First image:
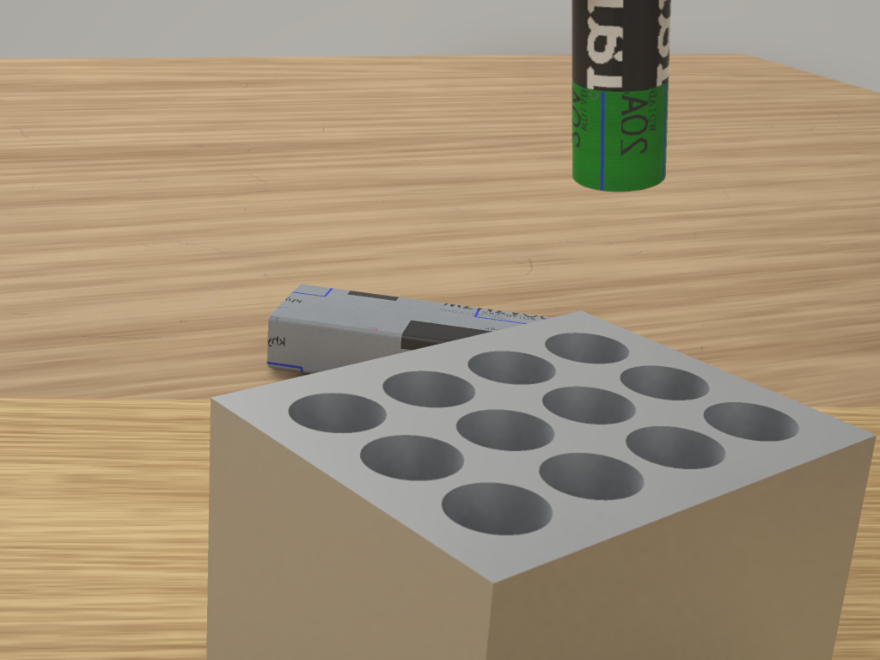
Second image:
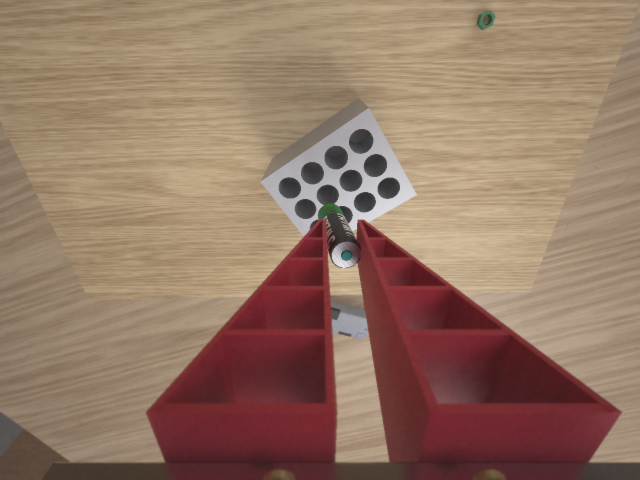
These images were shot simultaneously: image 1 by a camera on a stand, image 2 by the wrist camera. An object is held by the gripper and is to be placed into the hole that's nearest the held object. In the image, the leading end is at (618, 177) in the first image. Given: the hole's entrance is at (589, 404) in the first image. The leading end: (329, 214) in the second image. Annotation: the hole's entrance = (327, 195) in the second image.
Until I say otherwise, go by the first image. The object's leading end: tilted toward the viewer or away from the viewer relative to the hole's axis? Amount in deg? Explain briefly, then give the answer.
If it were straight, the object would be seen about 77° from end-on
It's seen about 71° from end-on
Its rear end leans 77 - 71 = 6° toward the viewer, so its leading end points away from the viewer
Final answer: Away, 6°
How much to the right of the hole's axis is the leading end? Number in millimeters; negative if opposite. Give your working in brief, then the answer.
Leading end at (618, 177), hole at (589, 404)
Gap along the axis ≈ 39.7 mm
Pushed straight in, it lands at (590, 413)
Its miss has a component of 2.5 px to the right
Scale that way ≈ 6.1 px/mm
Offset = 2.5 / 6.1 = 0.4 mm
Final answer: 0.4
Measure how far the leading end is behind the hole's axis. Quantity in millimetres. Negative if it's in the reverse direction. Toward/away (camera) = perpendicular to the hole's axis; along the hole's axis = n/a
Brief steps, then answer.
The first image: leading end at (618, 177), hole at (589, 404)
The second image: leading end at (329, 214), hole at (327, 195)
Let g be the gap along the axis, d the offset away from the first image's camera, and s the offset to the right in the first image
s ≈ 0.4 mm
In the first image it looks 35.2 mm out along the axis: 0.92 g + 0.39 d = 35.2
In the second image it looks 11.3 mm out along the axis: 0.37 g + 0.88 d - 0.29 s = 11.3
Solving: g = 39.9 mm, d = -3.8 mm
Final answer: -3.8
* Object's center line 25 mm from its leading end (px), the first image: (621, 15)
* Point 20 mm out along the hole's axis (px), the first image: (602, 291)
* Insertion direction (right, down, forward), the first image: [-0.07, 0.93, 0.35]
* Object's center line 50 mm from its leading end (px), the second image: (346, 254)
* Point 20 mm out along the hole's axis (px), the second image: (328, 206)
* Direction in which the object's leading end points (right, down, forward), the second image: [-0.12, -0.42, 0.90]
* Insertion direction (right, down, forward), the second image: [0.00, -0.49, 0.87]
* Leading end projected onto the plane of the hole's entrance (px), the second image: (328, 190)
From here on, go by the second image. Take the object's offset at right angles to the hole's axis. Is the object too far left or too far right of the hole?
right
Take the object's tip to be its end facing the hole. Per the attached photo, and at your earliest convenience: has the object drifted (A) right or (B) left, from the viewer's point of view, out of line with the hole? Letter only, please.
A
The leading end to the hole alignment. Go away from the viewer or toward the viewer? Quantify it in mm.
Away, 3.4 mm
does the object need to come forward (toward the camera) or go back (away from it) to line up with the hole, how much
back, 3.4 mm
